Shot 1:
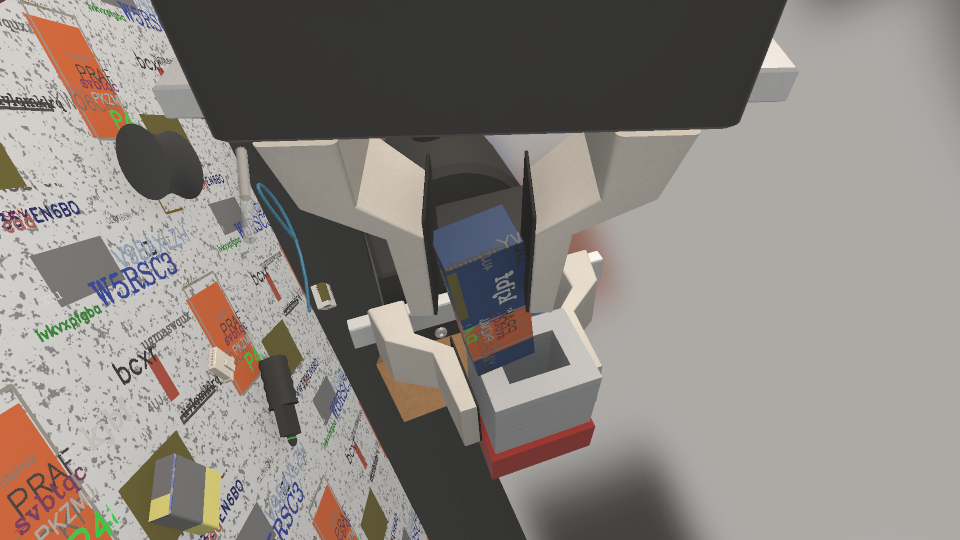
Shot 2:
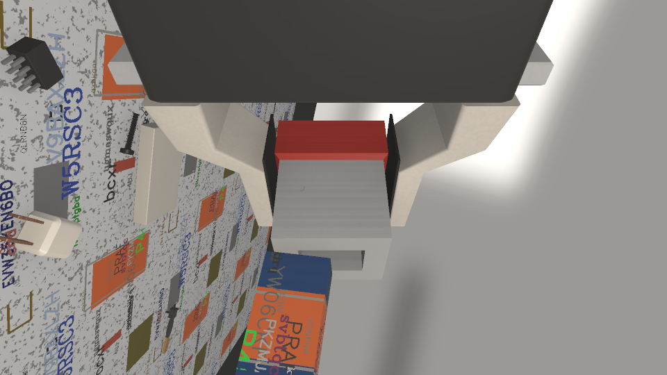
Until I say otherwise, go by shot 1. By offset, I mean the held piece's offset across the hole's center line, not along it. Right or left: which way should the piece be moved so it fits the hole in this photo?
right
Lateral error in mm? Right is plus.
-9.7 mm
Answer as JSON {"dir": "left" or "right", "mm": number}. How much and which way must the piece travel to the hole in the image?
{"dir": "right", "mm": 9.7}
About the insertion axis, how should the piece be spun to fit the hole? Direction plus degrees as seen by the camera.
CW 2°
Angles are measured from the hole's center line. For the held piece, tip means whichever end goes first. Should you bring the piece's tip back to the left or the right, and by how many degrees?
The left, 5°
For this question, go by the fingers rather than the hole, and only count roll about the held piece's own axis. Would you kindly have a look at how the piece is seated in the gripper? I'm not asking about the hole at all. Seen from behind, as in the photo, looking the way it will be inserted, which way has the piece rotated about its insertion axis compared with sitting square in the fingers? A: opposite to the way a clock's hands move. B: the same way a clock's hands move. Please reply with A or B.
A
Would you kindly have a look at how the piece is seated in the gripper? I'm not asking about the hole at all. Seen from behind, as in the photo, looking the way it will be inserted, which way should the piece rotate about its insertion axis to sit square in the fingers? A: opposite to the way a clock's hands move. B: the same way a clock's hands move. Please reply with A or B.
B
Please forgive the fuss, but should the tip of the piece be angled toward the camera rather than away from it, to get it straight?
Yes
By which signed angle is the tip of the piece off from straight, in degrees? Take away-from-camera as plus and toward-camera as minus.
+7°
